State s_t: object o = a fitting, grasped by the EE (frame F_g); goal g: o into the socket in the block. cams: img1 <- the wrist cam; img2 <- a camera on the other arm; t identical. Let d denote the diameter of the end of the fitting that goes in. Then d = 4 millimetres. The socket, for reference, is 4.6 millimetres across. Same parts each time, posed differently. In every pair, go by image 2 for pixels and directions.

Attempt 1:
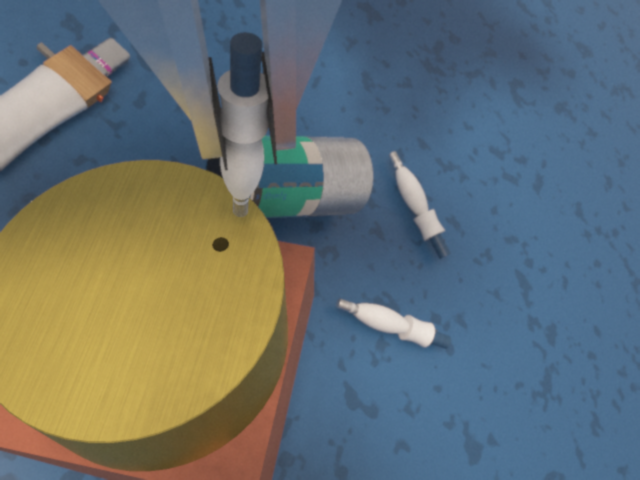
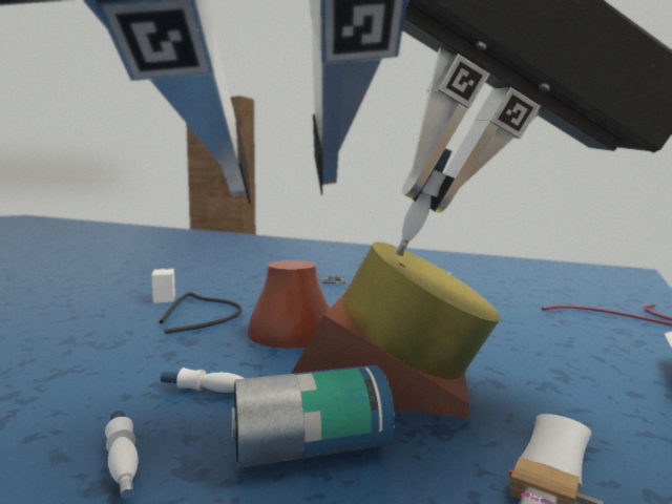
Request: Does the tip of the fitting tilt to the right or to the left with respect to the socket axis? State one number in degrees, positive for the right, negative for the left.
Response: 6

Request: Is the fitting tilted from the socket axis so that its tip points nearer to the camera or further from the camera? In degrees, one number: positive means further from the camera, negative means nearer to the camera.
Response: 2

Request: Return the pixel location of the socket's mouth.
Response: x=401, y=264

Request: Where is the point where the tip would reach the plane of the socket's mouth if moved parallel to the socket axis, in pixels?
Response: x=393, y=263

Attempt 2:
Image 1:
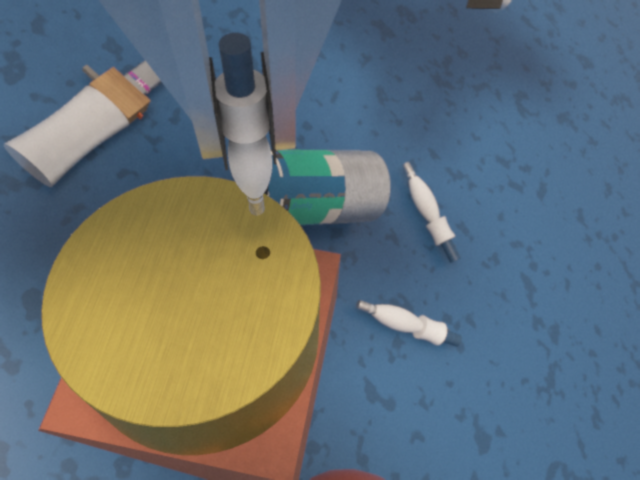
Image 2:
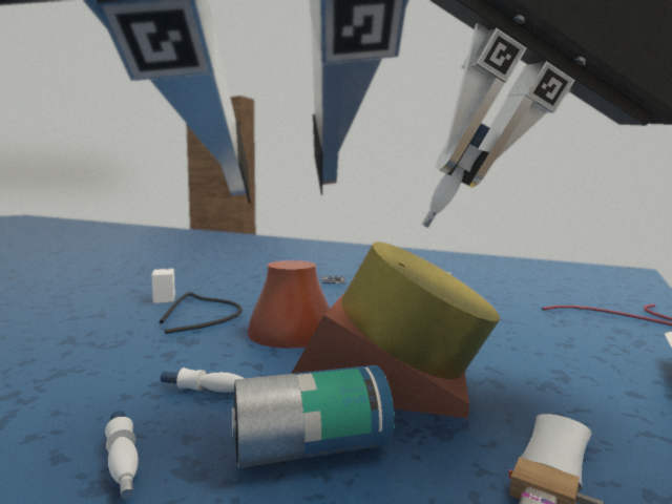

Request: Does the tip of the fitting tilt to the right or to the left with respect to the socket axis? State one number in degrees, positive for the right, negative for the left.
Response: 0

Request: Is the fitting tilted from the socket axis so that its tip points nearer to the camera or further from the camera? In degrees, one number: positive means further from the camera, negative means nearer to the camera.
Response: 0

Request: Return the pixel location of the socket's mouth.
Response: x=401, y=264

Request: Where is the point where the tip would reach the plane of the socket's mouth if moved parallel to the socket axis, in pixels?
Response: x=401, y=264

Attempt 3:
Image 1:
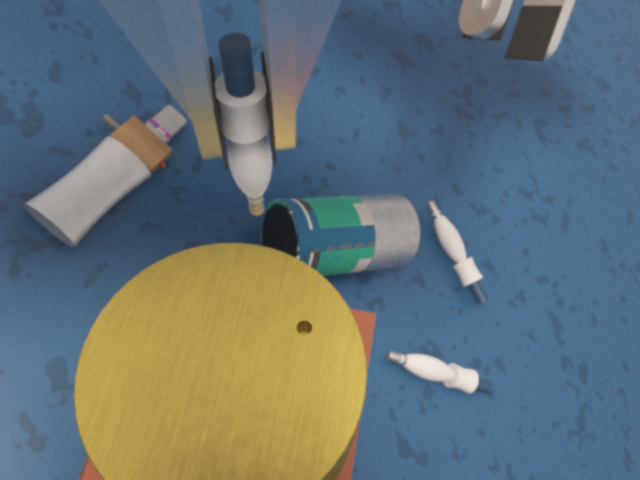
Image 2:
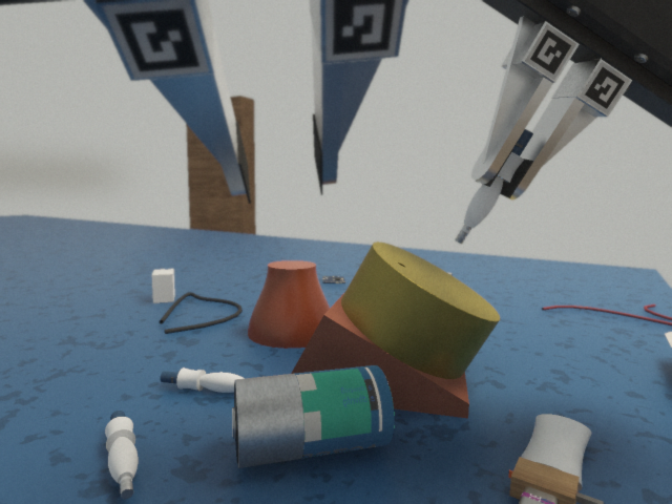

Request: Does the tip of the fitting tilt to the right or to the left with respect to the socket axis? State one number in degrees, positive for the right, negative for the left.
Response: 0

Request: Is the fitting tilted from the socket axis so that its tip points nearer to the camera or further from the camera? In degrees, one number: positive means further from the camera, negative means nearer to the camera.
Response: 0

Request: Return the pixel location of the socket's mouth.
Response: x=401, y=264

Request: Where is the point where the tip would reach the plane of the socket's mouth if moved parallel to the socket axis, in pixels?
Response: x=428, y=289

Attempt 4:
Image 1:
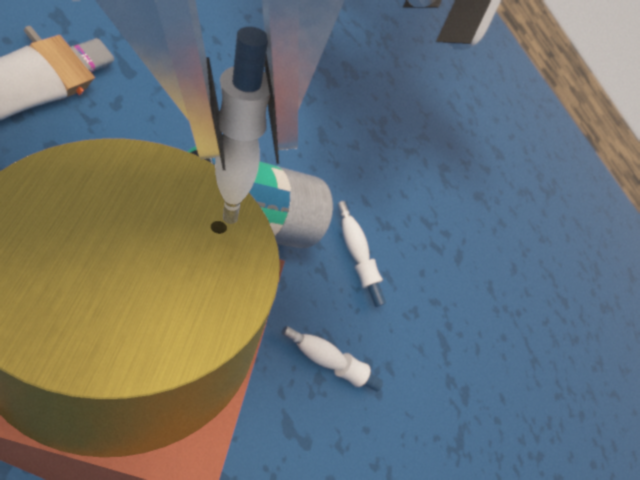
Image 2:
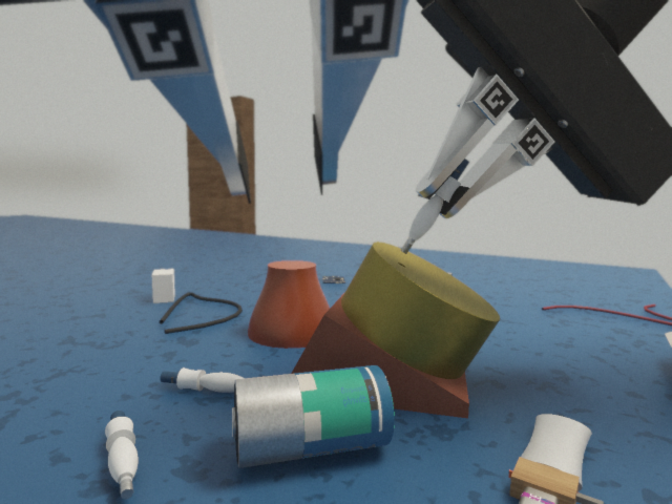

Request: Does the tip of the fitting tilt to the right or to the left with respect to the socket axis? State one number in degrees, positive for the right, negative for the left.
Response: -3

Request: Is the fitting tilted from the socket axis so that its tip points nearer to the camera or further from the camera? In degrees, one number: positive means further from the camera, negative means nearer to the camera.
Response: -3

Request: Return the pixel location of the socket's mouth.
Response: x=401, y=264

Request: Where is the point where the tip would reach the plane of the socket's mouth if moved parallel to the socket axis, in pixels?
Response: x=397, y=262

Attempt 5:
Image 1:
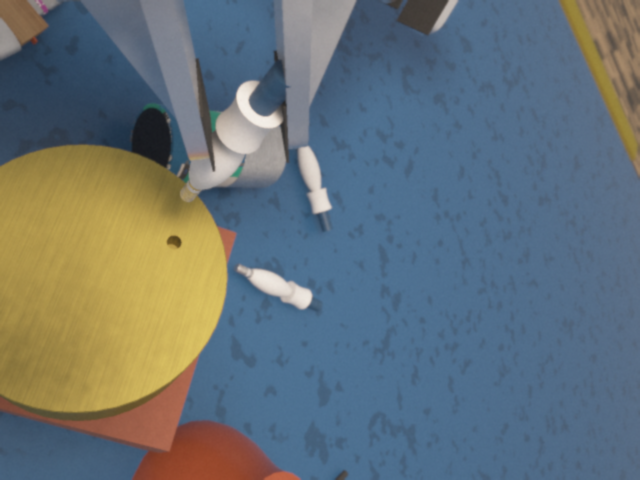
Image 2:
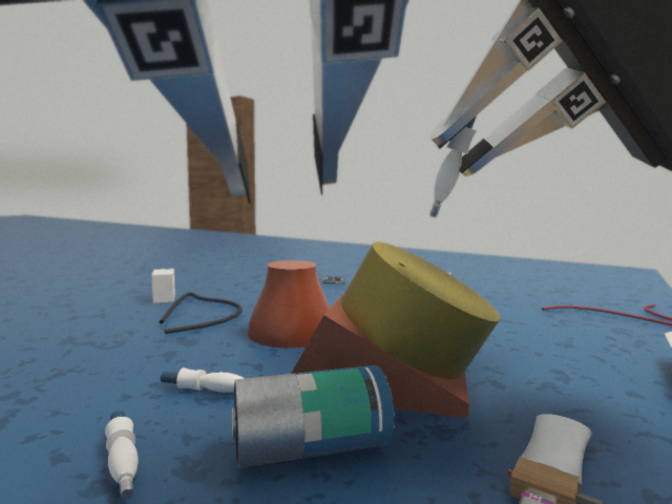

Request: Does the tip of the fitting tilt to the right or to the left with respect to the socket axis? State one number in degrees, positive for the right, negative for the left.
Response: 10

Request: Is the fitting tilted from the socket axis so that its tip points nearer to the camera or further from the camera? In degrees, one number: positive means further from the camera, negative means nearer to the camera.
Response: 7

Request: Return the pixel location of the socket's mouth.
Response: x=401, y=264

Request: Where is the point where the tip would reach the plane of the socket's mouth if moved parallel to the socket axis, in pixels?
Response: x=402, y=266
